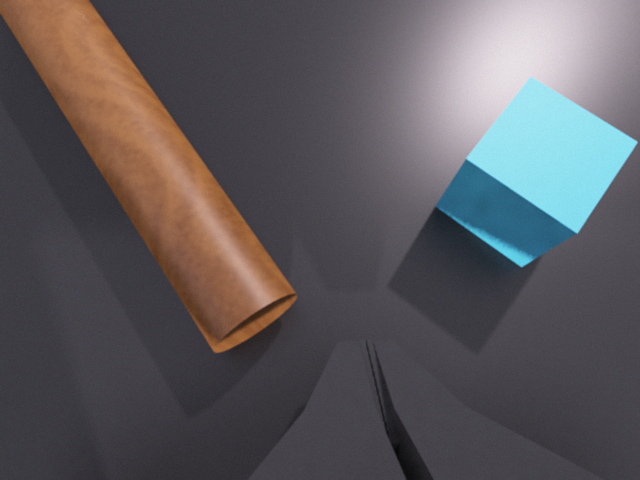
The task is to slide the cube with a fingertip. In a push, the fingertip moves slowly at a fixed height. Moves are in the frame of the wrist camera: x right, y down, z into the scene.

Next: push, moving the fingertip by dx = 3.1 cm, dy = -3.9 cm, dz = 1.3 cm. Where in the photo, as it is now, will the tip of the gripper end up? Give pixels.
(499, 164)

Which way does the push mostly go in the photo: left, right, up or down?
up

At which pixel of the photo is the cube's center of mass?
(525, 177)

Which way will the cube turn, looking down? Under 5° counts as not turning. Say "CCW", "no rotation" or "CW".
CW

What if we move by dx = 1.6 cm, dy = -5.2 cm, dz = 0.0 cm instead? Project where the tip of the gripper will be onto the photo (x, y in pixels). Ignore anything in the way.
(449, 90)

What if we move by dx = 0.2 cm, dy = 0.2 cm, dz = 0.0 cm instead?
(376, 368)
